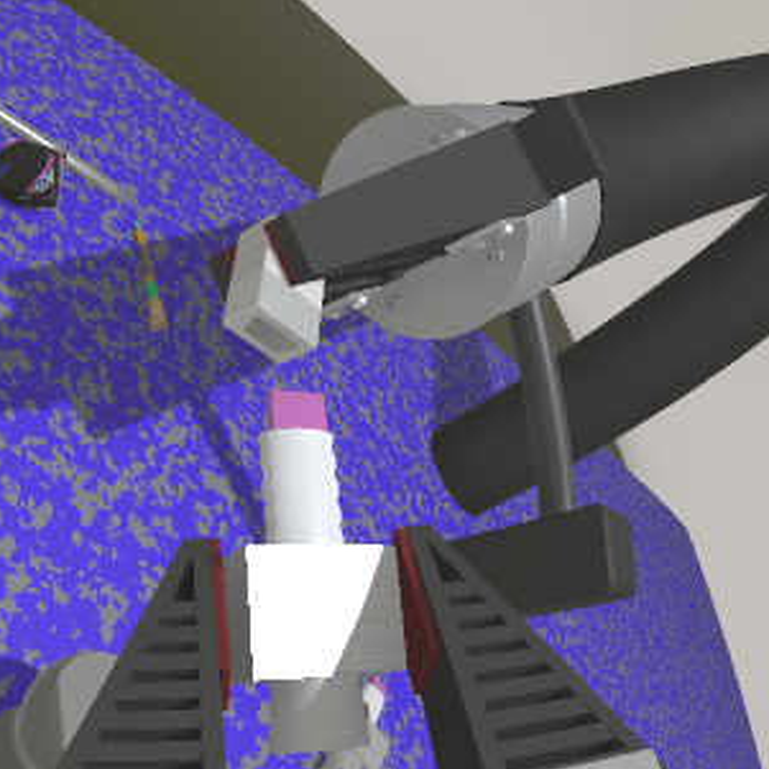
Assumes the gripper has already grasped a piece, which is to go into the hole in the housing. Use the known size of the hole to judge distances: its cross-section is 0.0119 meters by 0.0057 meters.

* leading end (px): (292,396)
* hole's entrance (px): (269,336)
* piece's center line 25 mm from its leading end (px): (304,527)
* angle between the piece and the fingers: 30 degrees
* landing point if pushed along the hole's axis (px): (298,348)
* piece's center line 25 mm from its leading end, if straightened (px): (273,519)
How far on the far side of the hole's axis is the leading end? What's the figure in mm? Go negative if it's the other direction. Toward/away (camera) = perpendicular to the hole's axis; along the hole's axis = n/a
+2.5
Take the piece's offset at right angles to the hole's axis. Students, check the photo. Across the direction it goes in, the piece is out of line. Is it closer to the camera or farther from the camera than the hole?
Farther
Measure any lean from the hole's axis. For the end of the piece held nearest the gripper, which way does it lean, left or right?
right
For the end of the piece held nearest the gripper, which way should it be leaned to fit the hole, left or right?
left
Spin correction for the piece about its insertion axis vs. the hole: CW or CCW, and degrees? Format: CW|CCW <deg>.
CW 23
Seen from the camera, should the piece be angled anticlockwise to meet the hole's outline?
No
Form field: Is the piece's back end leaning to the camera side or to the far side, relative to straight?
The back end leans 9° to the far side.
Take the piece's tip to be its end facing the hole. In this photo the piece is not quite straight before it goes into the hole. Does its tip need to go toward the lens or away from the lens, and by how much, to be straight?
Away from the lens, 9°
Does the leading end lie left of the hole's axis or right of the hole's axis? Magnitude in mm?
5.8 mm right
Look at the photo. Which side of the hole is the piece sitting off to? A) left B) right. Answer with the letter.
B
